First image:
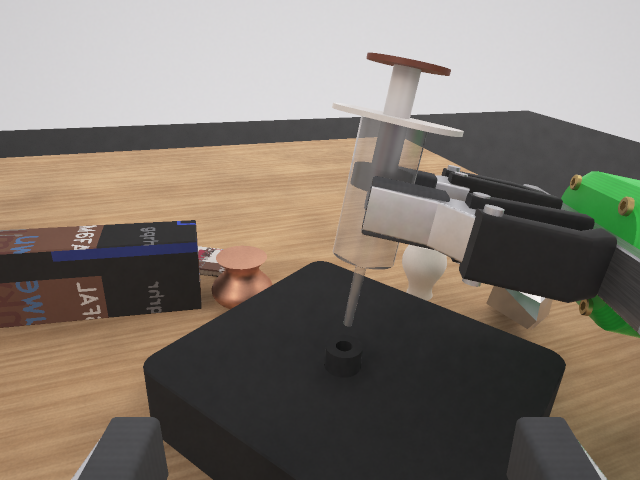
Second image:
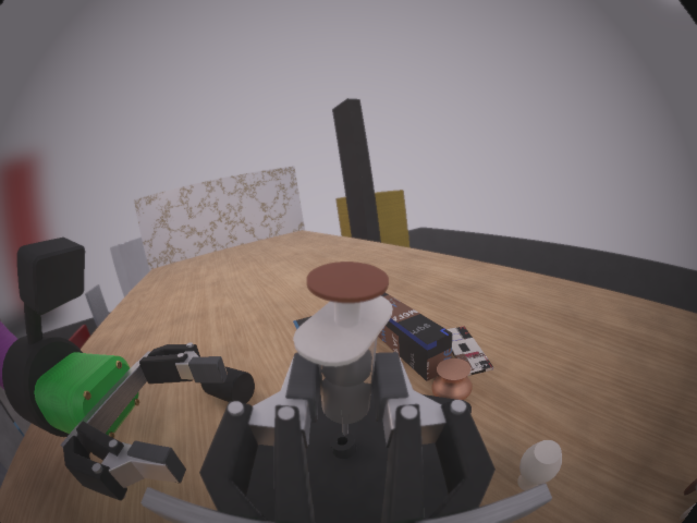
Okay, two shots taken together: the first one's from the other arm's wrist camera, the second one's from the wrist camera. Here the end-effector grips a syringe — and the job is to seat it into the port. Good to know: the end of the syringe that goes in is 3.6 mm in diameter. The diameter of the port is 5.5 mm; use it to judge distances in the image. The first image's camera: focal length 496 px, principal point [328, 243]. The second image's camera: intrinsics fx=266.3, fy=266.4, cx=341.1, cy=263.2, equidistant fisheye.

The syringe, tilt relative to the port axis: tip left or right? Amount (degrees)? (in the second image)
7 degrees left
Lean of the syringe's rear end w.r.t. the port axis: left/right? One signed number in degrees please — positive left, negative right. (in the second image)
-7
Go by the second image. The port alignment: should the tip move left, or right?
left
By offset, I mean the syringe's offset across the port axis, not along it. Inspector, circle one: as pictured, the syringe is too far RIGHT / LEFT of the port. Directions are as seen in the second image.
Right
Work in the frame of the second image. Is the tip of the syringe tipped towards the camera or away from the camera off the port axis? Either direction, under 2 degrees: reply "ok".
away
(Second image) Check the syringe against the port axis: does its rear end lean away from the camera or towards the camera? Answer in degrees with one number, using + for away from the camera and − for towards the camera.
-9
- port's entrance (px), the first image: [344, 345]
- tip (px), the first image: [347, 324]
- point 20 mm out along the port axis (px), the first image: [348, 294]
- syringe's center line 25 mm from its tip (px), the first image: [363, 254]
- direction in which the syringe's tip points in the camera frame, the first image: [-0.19, 0.93, 0.31]
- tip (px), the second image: [345, 433]
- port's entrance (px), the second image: [342, 440]
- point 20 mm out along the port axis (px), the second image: [335, 415]
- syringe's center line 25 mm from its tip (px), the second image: [345, 403]
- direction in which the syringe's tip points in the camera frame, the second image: [0.00, 0.92, 0.39]
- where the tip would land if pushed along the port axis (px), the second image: [347, 441]
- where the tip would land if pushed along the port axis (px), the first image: [346, 341]
